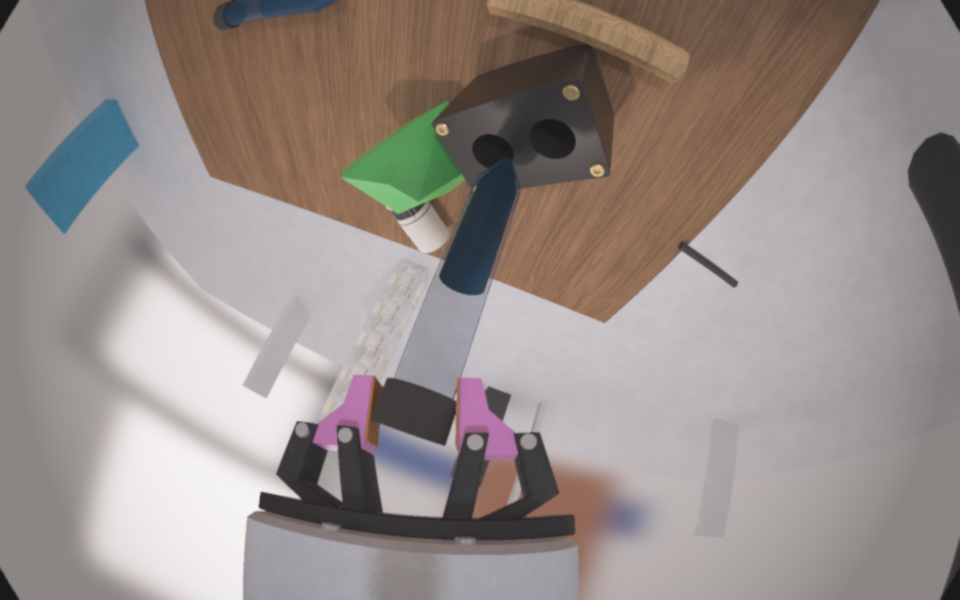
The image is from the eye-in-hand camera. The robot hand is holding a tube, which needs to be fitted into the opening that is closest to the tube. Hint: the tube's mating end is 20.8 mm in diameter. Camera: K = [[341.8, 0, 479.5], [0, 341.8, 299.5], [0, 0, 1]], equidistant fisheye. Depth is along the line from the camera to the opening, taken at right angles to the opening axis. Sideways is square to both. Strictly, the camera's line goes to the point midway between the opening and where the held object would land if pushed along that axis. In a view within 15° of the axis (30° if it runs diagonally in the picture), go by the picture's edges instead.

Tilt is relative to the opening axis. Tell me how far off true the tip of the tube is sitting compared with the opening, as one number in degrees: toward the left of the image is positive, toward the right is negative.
4°
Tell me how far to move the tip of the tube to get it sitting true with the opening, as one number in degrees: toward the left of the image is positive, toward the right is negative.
-4°
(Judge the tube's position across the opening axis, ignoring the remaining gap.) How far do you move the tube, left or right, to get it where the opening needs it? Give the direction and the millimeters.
8 mm left
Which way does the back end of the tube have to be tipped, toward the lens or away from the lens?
Toward the lens
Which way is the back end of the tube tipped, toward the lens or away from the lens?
Away from the lens
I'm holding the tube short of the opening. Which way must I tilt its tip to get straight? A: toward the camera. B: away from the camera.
B
